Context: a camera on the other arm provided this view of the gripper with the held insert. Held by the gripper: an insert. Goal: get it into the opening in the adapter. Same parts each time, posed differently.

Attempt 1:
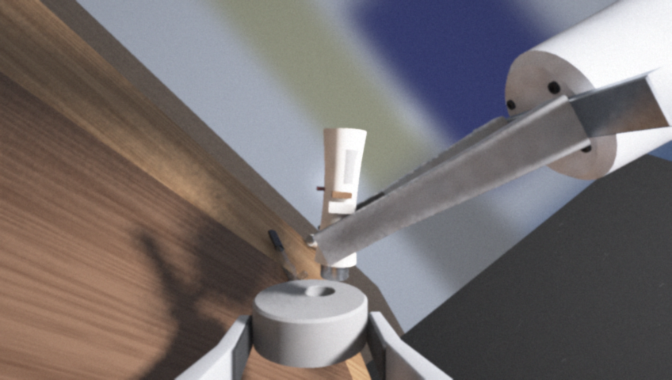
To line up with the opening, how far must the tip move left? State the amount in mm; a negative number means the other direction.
6.5
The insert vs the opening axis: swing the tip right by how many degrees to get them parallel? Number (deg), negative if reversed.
3.7
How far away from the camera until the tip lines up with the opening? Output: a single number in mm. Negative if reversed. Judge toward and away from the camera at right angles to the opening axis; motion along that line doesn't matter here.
9.1
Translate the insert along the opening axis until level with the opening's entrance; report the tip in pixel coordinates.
(333, 298)

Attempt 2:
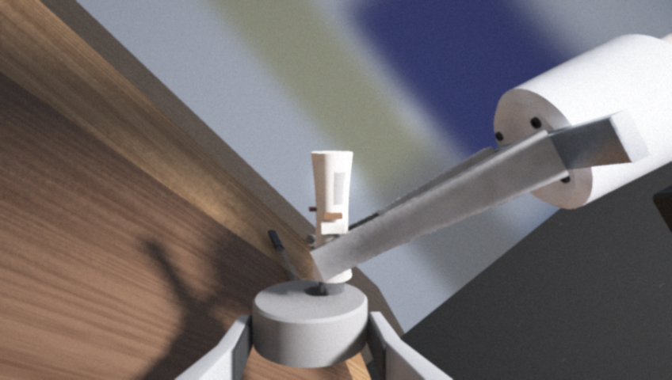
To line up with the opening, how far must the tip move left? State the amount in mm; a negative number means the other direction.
5.7
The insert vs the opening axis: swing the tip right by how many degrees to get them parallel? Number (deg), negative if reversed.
-0.4
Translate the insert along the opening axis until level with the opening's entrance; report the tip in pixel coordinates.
(331, 290)

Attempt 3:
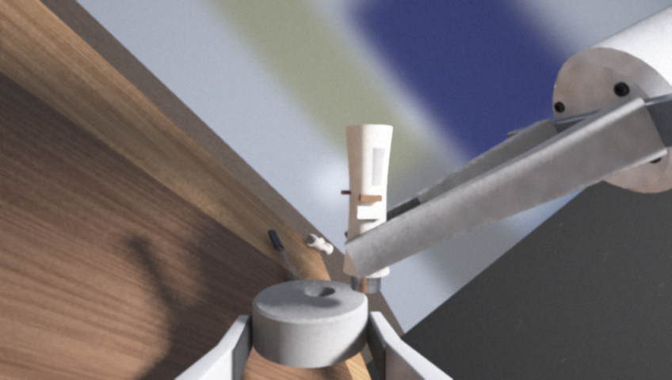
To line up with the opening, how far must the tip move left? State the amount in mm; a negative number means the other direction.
19.8
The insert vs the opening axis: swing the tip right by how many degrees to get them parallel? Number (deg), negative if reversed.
0.3
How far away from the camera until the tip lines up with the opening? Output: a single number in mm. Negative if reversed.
22.5
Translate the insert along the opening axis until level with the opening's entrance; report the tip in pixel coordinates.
(365, 310)

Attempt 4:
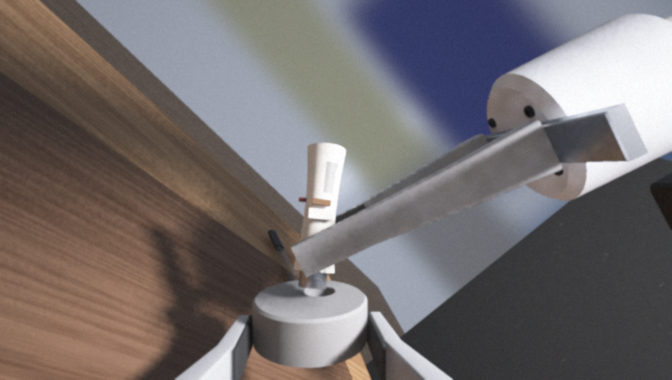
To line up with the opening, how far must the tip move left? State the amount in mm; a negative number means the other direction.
-3.3
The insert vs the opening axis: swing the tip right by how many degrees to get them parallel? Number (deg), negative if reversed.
5.9
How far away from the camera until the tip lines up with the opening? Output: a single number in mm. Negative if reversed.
8.9
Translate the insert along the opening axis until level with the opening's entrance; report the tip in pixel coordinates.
(312, 298)

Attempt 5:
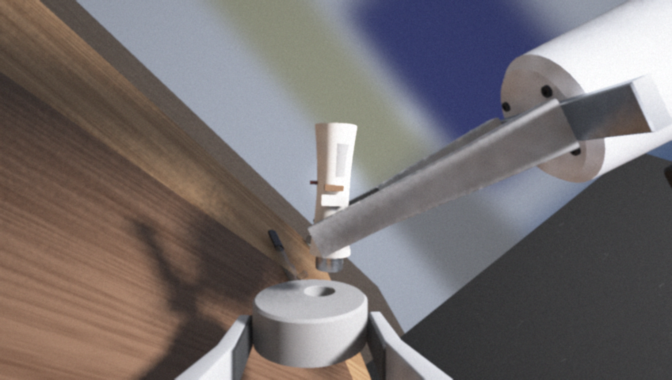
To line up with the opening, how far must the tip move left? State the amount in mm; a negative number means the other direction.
4.2
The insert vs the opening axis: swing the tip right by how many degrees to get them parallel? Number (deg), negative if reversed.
2.4
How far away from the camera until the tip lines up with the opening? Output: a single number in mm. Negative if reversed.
5.1
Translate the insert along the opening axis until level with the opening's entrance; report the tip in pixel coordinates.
(328, 294)

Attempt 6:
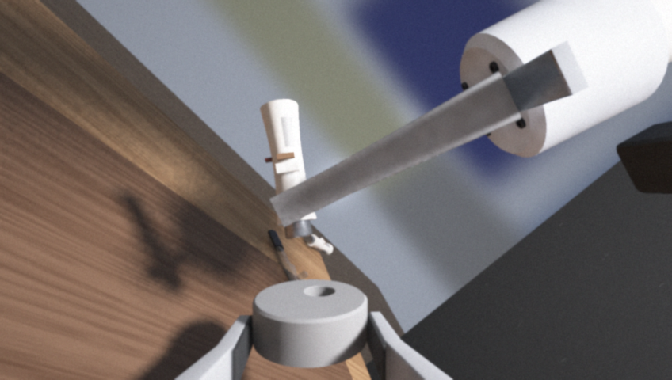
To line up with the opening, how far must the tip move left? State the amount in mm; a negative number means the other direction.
-9.4
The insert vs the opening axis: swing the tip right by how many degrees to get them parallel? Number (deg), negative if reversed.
-9.3
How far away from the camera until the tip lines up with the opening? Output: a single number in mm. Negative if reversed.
-1.5
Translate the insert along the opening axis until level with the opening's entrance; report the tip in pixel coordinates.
(299, 290)
